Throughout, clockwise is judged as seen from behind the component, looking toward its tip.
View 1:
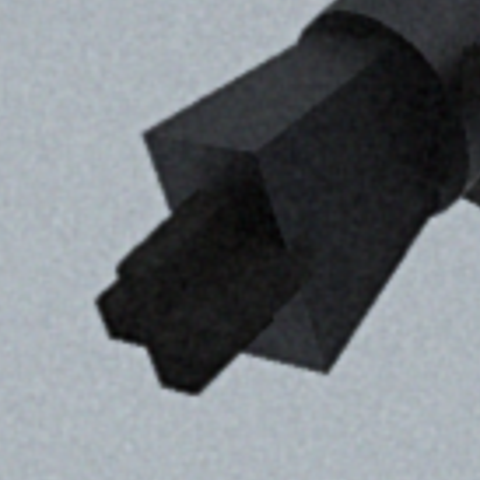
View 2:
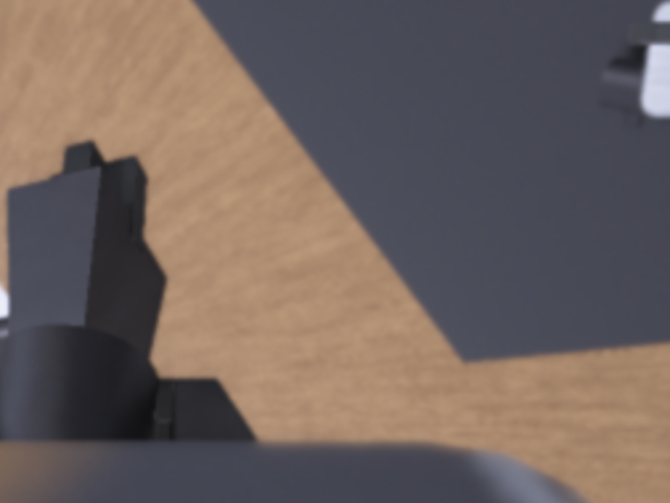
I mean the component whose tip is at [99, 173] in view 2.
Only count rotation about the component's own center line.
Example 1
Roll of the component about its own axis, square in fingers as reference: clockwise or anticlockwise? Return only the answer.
anticlockwise
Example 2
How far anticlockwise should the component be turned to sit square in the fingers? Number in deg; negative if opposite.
-20
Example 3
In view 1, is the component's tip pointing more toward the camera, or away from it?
toward
